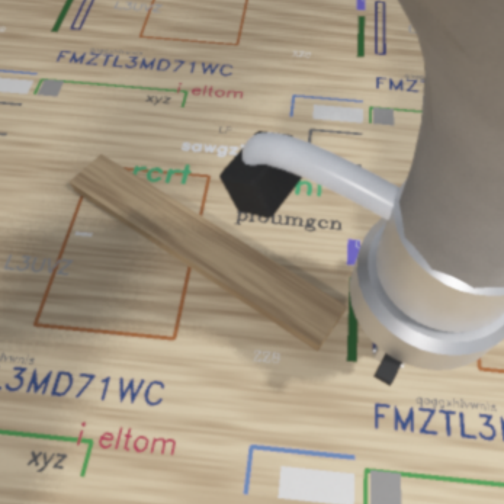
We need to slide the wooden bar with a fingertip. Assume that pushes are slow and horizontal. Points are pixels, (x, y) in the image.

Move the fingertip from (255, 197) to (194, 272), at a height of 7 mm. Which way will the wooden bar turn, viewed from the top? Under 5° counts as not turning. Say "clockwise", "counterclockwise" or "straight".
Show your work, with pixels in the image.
In the image, it goes mostly down.
The center of mass is at (200, 244).
The push's line passes right of the center of mass.
Pushing down, right of the center of mass, turns it clockwise.
Answer: clockwise
